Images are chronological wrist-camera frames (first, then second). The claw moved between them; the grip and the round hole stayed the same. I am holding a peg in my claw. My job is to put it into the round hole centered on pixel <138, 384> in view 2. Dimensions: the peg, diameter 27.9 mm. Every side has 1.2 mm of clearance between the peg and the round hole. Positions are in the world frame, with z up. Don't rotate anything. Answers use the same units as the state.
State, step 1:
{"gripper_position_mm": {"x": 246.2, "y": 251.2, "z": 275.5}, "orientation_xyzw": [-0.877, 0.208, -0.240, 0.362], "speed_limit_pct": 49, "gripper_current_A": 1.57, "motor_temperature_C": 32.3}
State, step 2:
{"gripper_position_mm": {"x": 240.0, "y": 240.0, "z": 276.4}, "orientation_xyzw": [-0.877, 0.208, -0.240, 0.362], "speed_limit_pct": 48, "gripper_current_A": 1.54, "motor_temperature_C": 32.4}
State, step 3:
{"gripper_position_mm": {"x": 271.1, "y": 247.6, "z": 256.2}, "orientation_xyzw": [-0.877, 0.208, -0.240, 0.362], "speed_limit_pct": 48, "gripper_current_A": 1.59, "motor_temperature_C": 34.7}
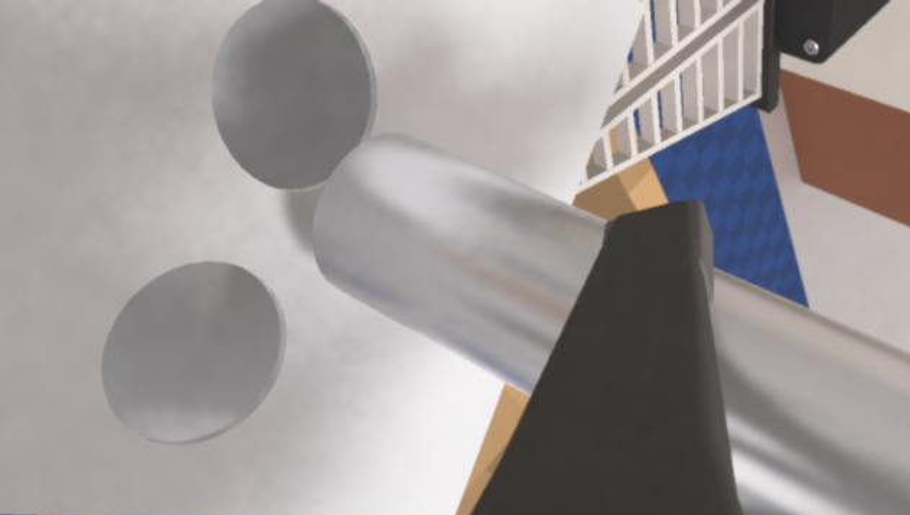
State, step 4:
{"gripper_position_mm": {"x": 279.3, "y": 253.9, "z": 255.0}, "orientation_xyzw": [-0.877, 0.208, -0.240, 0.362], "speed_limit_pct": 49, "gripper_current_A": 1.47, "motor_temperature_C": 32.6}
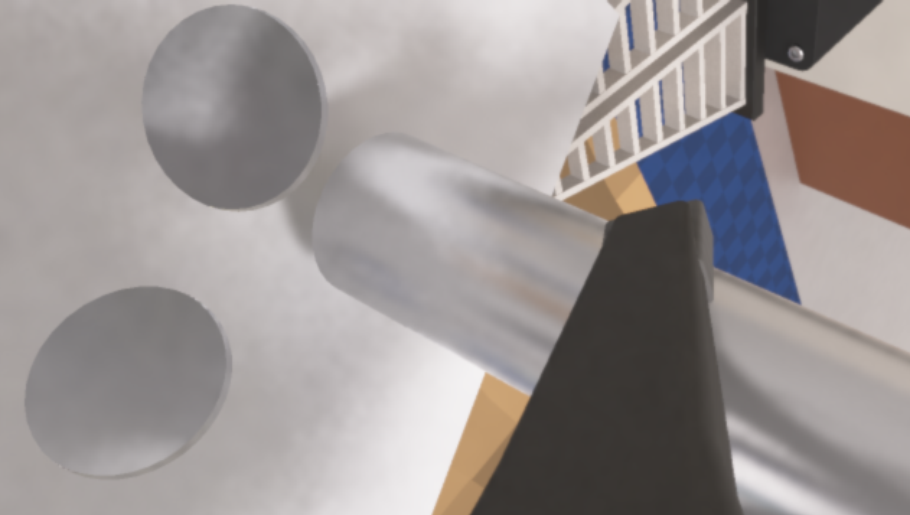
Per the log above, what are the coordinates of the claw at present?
{"x": 279.3, "y": 253.9, "z": 255.0}
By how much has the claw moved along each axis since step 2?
{"x": 39.3, "y": 13.9, "z": -21.4}
